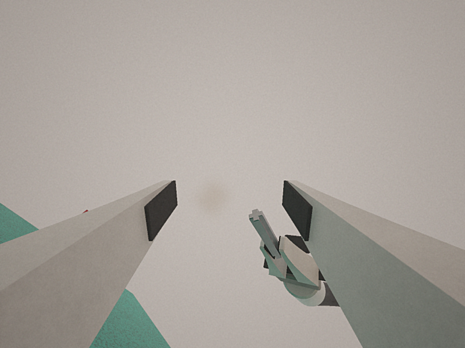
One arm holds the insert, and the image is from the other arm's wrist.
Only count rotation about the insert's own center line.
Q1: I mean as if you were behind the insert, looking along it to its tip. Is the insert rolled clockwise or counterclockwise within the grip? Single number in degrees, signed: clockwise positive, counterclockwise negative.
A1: +22
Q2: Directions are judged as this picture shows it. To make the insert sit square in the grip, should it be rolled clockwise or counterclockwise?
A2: clockwise
